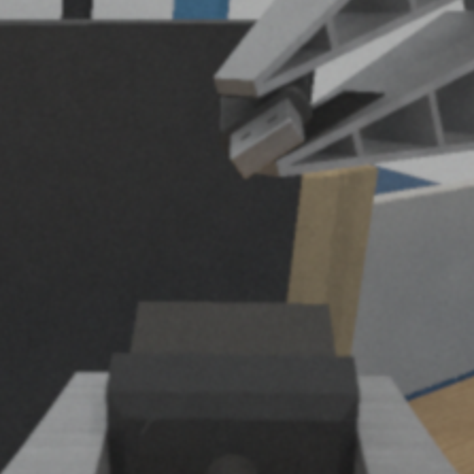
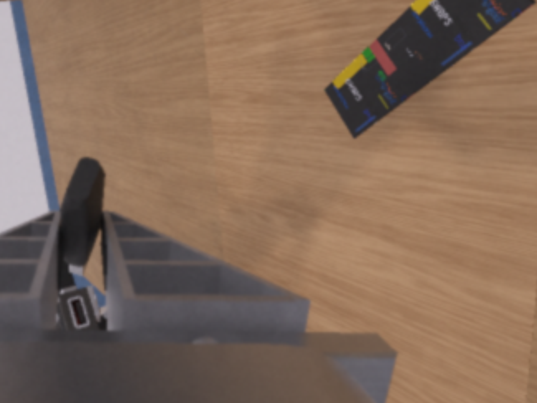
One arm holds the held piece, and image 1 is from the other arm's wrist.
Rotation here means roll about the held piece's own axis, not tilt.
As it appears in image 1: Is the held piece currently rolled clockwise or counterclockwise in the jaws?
counterclockwise
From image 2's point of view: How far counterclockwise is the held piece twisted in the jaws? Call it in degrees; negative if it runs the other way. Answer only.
-19
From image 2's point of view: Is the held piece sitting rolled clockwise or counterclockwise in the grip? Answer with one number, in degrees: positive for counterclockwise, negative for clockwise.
-19
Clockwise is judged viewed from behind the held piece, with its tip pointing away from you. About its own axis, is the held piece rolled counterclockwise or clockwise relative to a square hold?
clockwise
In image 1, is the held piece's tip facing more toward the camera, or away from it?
toward
